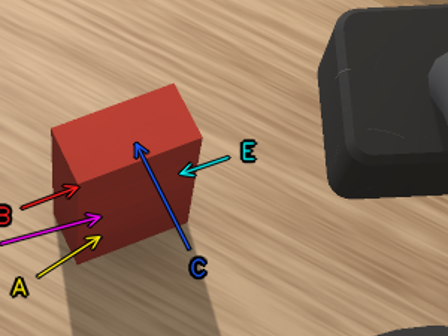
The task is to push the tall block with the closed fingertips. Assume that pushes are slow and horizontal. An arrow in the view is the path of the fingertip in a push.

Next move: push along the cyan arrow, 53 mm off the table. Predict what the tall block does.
It slides, and turns clockwise by about 15° (seen from above).
